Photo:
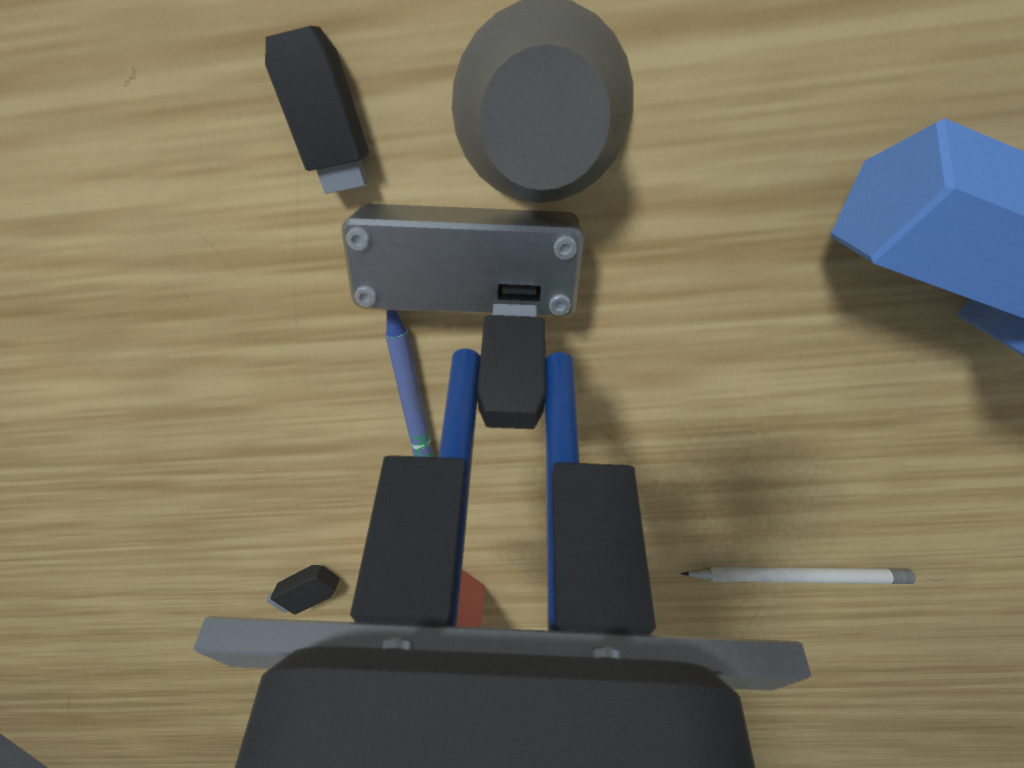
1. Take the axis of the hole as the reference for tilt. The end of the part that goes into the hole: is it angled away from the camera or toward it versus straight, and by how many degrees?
Toward the camera, 19°

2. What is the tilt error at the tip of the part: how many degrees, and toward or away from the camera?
19° toward the camera

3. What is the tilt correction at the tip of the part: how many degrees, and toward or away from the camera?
19° away from the camera

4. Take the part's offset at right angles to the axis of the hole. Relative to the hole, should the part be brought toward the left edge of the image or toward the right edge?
It should be brought toward the right edge.

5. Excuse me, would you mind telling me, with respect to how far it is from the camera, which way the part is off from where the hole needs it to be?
Too far from the camera
